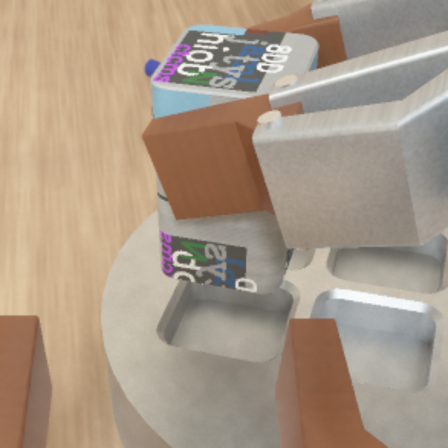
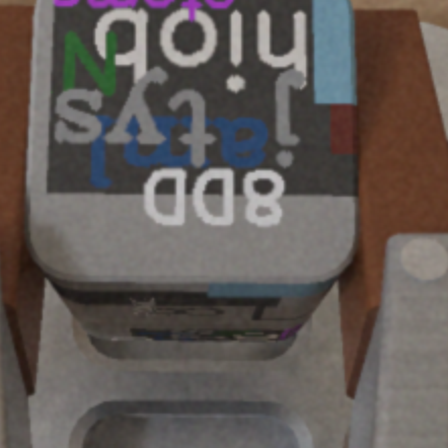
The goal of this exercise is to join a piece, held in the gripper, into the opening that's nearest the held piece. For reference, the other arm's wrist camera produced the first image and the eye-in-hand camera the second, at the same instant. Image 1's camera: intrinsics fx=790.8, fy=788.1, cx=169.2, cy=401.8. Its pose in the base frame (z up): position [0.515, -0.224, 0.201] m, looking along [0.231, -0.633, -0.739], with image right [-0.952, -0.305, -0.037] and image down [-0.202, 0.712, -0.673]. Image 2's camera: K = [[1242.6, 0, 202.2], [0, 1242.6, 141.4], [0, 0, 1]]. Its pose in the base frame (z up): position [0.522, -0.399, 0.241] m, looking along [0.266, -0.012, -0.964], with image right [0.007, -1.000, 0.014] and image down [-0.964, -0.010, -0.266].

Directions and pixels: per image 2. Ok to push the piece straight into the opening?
Yes. It's lined up and straight, so slide it straight in.
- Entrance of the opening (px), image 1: (229, 311)
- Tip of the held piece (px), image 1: (231, 250)
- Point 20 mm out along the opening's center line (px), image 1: (231, 258)
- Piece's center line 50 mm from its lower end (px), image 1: (236, 76)
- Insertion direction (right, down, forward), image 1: [0.04, 0.67, 0.74]
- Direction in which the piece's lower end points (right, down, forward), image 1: [0.04, 0.67, 0.74]
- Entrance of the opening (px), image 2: (192, 252)
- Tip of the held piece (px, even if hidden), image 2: (192, 224)
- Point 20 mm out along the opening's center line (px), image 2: (193, 227)
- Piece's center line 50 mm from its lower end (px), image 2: (193, 129)
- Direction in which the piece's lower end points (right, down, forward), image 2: [-0.01, 0.26, 0.96]
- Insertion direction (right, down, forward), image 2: [-0.01, 0.27, 0.96]
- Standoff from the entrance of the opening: 23 mm
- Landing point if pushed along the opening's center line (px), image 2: (191, 252)
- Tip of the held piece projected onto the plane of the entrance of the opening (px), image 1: (230, 311)
